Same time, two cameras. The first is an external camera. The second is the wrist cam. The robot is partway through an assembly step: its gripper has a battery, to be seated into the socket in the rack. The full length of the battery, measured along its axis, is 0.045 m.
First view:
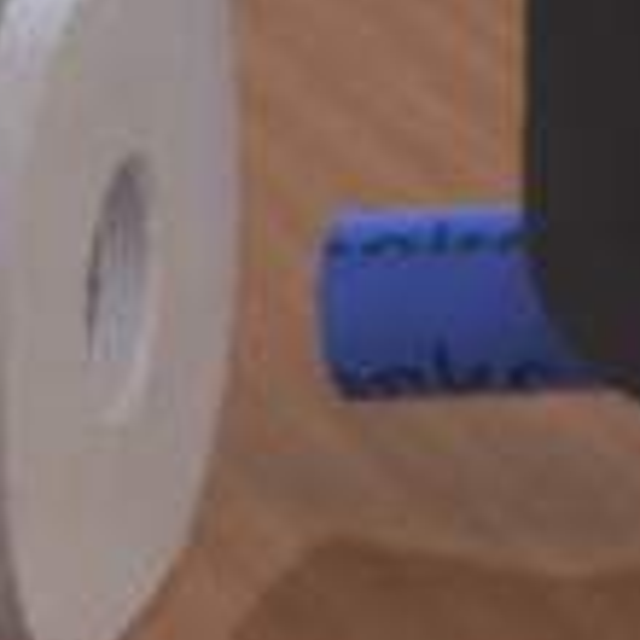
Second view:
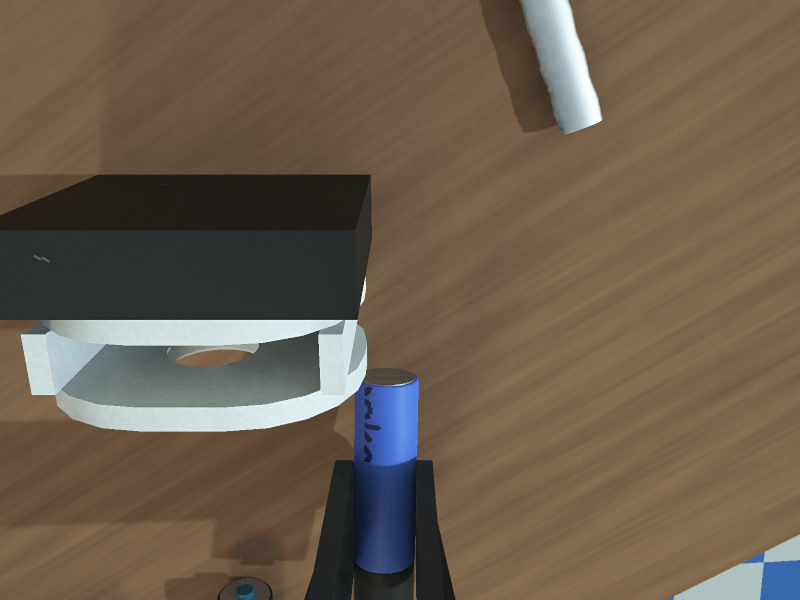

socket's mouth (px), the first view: (125, 289)
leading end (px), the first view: (340, 309)
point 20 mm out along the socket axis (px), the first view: (493, 321)
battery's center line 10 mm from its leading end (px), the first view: (511, 301)
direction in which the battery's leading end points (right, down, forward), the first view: [-0.95, 0.03, 0.32]
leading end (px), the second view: (386, 376)
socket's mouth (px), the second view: (215, 368)
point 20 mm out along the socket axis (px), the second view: (226, 483)
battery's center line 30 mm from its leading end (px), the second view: (384, 544)
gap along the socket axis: 5.3 mm
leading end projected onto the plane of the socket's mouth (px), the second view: (386, 346)
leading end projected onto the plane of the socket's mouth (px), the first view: (250, 301)
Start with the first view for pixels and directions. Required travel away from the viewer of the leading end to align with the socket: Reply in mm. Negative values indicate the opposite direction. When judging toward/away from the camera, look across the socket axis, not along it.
-26.8
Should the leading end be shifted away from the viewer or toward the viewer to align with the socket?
toward
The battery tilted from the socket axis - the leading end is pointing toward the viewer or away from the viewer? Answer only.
away
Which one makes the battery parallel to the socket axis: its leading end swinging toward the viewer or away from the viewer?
toward
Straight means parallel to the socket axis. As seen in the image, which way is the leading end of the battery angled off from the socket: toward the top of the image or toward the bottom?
bottom
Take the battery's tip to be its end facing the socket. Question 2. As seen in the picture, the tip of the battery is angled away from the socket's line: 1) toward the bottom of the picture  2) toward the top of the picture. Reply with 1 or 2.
1
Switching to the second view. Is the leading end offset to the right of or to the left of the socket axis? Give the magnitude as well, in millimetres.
right, 26.4 mm
